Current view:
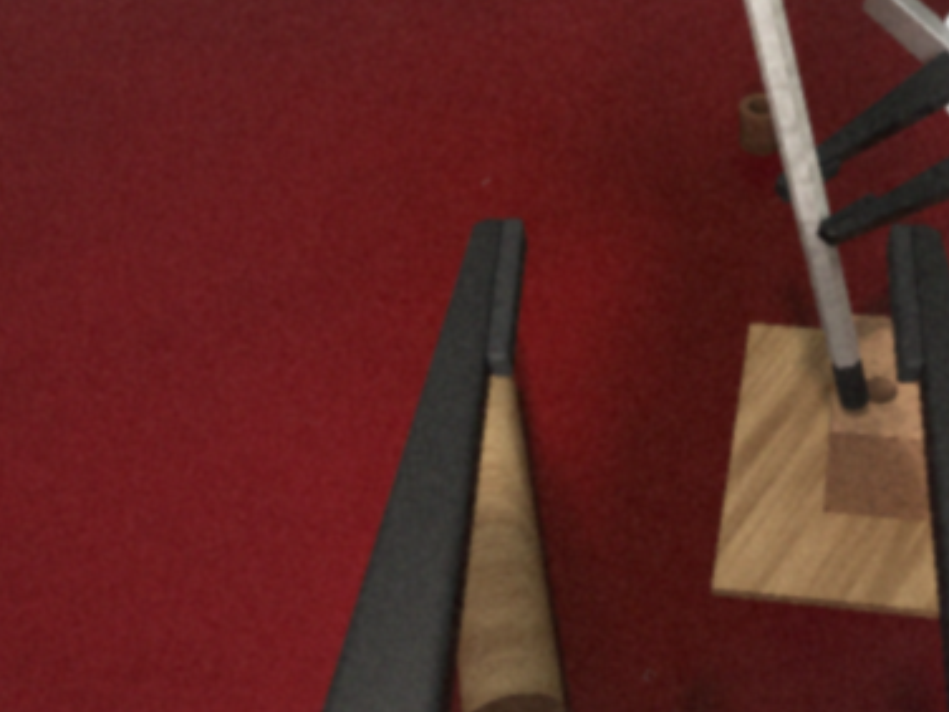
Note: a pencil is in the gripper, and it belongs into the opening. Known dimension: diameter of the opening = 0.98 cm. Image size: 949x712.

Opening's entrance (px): (879, 390)
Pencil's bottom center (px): (855, 403)
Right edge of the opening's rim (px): (897, 392)
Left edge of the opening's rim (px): (860, 387)
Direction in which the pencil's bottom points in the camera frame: [0.24, 0.85, 0.48]
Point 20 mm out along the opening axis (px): (885, 337)
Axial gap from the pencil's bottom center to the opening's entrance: 0.003 m
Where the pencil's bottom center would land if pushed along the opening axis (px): (855, 411)

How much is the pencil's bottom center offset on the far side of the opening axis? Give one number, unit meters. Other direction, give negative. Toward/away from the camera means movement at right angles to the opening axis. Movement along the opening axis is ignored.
-0.008

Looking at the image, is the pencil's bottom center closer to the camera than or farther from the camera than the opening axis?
Closer

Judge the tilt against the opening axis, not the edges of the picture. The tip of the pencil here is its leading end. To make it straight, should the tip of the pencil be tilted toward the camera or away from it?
The tip should be tilted 11.4° away from the camera.

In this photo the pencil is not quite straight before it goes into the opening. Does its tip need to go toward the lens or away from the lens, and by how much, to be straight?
Away from the lens, 11.4°

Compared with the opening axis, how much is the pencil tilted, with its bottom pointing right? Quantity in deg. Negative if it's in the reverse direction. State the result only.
15.4

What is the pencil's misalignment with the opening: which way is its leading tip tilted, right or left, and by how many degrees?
Right, 15.4 degrees
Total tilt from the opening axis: 19.0°
